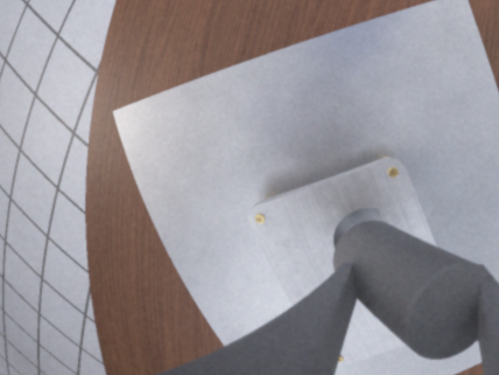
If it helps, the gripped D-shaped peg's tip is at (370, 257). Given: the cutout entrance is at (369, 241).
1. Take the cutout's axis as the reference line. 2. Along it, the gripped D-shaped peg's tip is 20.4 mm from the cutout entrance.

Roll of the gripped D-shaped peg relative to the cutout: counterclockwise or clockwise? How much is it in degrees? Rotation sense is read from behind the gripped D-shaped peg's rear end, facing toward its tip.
Clockwise, 19°

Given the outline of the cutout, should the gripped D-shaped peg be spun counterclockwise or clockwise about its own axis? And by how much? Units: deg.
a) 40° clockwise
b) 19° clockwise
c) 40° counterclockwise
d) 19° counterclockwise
d

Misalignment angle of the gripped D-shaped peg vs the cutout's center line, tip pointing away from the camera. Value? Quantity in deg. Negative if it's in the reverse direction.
2

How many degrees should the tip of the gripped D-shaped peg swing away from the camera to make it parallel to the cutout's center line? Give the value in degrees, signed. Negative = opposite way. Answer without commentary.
-2

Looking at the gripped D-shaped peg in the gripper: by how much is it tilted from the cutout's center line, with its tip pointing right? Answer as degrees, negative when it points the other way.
-19
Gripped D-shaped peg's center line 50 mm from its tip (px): (455, 313)
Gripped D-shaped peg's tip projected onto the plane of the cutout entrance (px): (364, 235)
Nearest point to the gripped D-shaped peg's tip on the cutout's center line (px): (375, 263)
